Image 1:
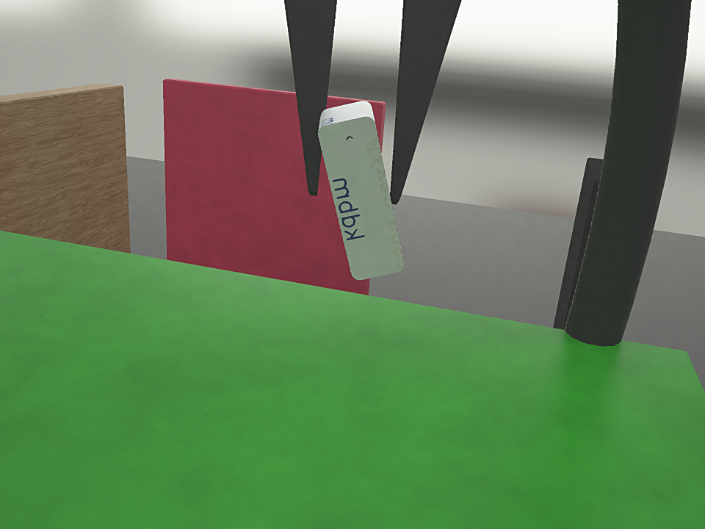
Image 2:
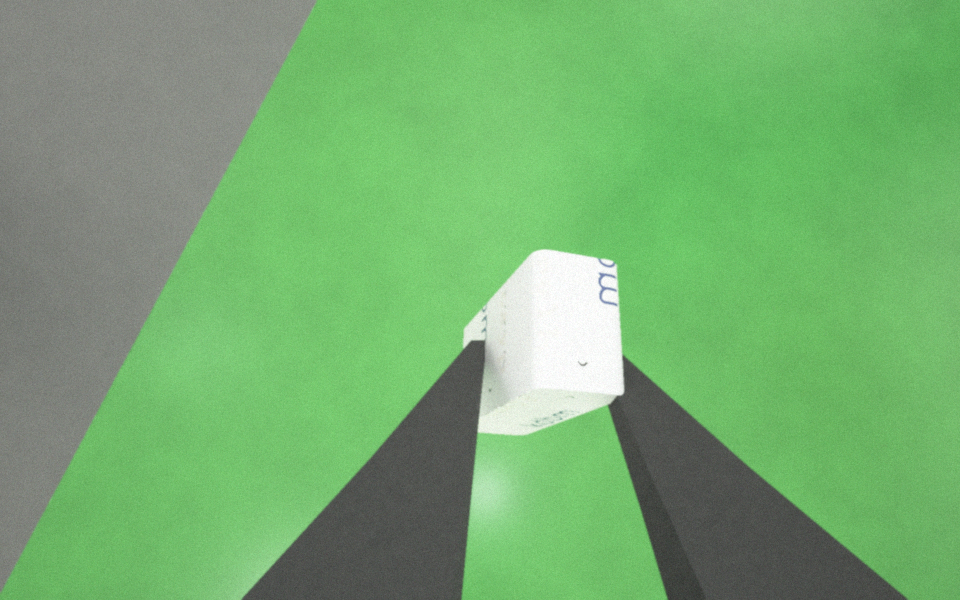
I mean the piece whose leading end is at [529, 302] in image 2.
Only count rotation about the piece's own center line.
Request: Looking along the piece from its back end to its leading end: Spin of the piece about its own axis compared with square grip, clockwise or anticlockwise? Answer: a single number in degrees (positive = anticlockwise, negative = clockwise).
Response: -19.1
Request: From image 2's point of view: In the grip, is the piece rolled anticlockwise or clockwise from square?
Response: clockwise
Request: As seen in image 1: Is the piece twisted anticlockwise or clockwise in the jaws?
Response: anticlockwise
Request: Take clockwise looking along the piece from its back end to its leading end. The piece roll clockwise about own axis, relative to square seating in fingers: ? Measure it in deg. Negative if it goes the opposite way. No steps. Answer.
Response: 19.1
